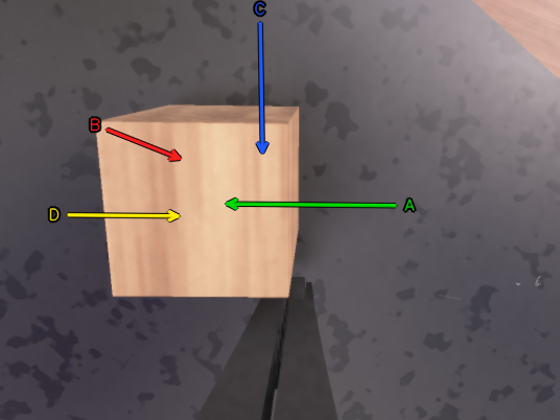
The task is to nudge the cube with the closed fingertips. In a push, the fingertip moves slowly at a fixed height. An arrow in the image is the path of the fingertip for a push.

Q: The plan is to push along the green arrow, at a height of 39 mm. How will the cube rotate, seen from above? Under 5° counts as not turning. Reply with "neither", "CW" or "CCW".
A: neither
